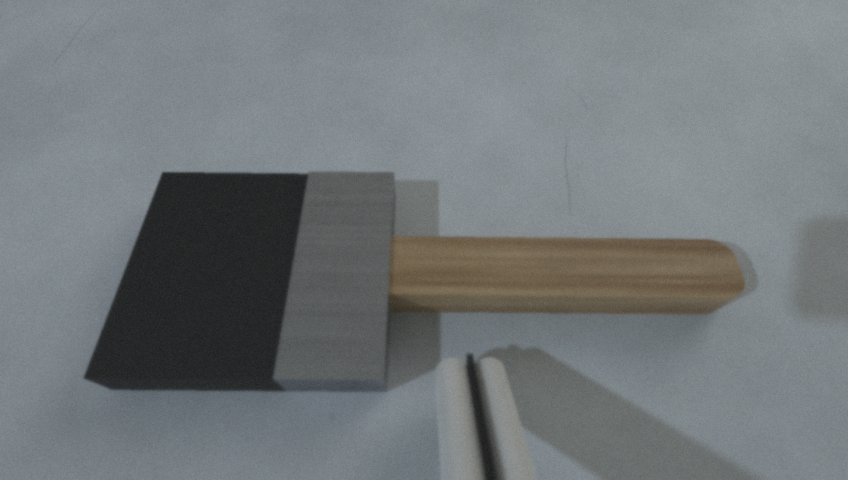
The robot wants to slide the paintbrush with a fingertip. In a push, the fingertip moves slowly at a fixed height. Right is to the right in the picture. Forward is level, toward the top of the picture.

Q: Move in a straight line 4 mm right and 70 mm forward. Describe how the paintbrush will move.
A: It slides, and turns counterclockwise by about 40° (seen from above).
